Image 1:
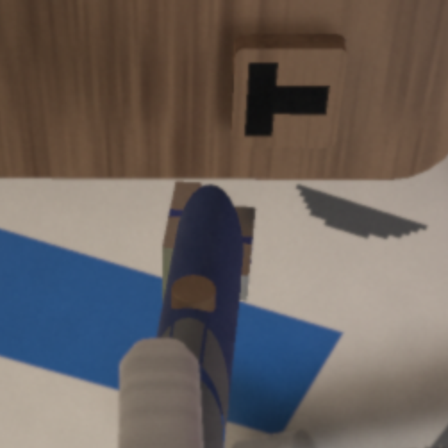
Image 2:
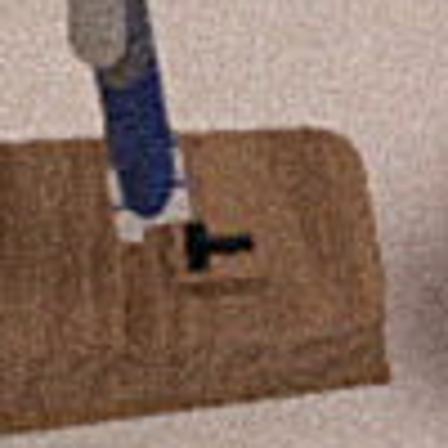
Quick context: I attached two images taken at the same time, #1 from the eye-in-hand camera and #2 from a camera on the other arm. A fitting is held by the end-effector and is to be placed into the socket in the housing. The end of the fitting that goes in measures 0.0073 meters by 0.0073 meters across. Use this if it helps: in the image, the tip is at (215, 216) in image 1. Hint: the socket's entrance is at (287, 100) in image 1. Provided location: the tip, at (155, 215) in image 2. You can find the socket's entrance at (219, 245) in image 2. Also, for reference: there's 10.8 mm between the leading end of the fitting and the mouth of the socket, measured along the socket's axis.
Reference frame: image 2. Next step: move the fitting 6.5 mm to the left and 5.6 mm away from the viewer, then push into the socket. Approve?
No. That move goes the wrong way. Tilt the fitting's rear end 5.4° to the right, pivoting on its tip. Move the fitting 6.5 mm to the right and 5.6 mm away from the viewer. Then push it straight in.
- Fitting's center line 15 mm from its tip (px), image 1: (199, 322)
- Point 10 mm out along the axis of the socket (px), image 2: (217, 181)
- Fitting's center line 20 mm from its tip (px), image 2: (126, 67)
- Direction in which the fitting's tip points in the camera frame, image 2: [-0.01, 0.69, 0.72]
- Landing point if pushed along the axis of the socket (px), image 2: (160, 285)
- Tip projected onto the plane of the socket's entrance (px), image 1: (214, 150)
